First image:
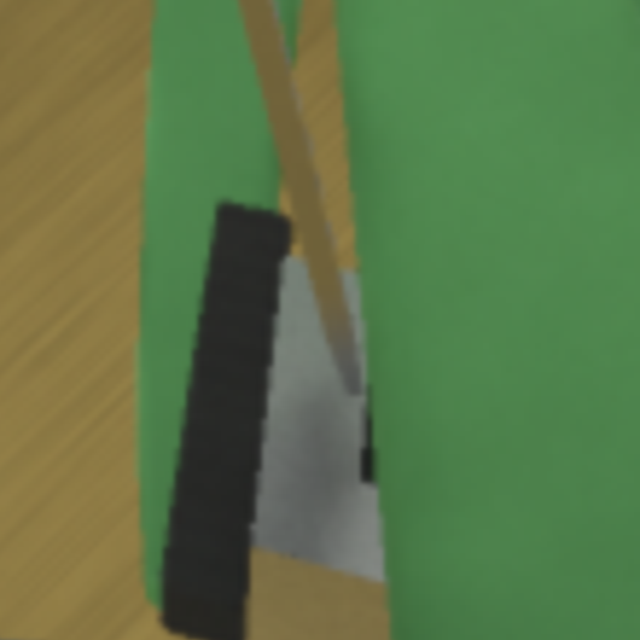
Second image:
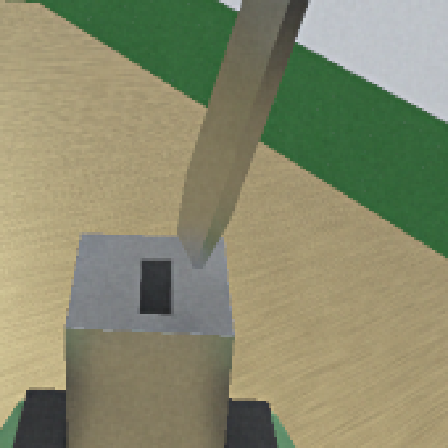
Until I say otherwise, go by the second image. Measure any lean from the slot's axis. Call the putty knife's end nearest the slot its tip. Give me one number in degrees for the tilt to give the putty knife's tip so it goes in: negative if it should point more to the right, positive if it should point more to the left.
-14°
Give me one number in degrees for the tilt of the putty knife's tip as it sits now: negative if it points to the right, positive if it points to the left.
+14°
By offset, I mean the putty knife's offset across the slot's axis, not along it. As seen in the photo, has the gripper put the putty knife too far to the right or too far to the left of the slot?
It has put it too far to the right.
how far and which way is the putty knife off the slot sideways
4.0 mm right
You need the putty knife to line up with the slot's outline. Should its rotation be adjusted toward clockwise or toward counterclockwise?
It should be adjusted toward clockwise.
